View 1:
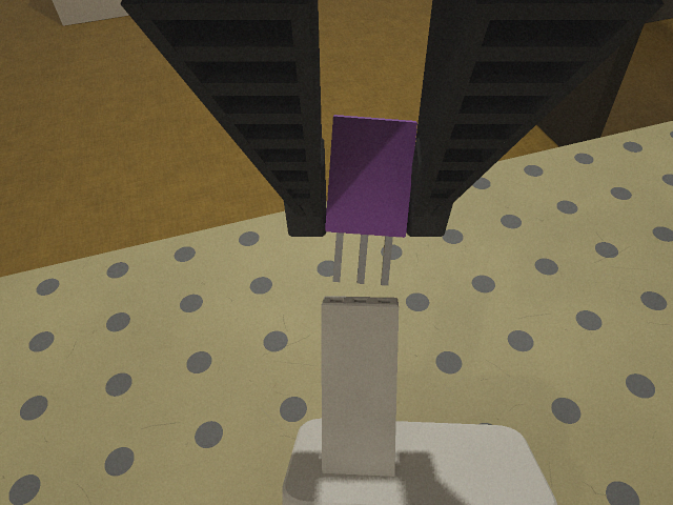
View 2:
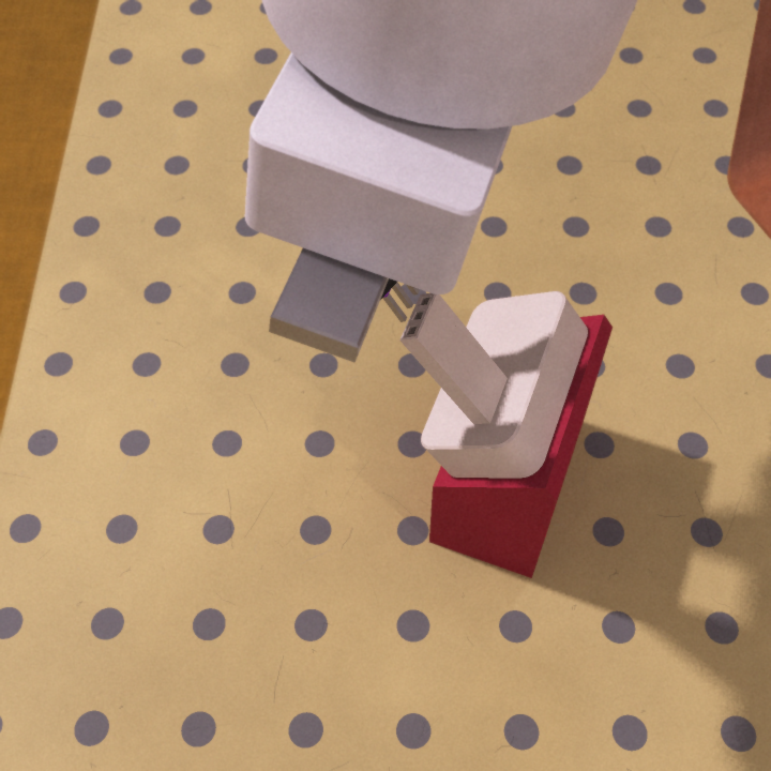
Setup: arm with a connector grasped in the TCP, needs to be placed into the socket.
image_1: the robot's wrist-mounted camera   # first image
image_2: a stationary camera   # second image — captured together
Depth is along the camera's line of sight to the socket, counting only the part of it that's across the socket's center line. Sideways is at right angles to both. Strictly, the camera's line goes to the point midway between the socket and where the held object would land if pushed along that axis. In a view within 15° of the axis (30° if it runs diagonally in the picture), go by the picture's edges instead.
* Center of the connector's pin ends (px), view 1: (360, 282)
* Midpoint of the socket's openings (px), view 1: (360, 300)
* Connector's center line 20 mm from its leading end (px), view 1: (368, 187)
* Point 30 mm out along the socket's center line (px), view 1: (361, 156)
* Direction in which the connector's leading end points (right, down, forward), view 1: [-0.07, 0.98, 0.21]
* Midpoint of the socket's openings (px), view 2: (418, 315)
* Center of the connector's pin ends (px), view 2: (410, 306)
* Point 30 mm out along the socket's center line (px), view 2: (354, 239)
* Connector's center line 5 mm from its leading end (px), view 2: (400, 293)
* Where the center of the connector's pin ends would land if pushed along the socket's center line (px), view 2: (417, 315)
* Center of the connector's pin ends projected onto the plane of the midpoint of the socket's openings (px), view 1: (360, 300)
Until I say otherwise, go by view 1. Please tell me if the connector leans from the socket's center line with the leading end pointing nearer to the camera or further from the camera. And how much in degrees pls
0 degrees
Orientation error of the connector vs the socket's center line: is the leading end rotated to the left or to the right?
Left
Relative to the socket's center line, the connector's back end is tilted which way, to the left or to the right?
Right
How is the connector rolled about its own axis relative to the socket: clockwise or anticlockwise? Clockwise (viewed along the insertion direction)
Anticlockwise
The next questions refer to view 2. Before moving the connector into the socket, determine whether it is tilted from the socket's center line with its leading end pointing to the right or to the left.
Left
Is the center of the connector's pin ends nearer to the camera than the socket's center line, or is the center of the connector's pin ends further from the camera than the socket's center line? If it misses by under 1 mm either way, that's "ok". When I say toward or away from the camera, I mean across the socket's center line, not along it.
ok
